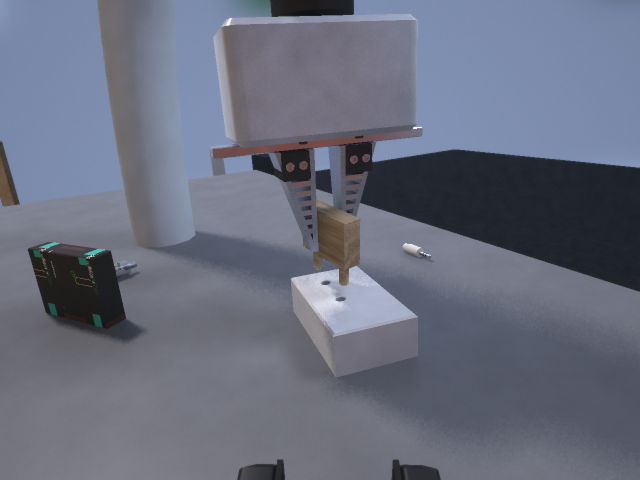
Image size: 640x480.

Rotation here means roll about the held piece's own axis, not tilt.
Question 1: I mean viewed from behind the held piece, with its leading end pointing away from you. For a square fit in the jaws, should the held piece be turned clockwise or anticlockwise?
Clockwise
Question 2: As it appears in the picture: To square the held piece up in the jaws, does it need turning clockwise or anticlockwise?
Clockwise
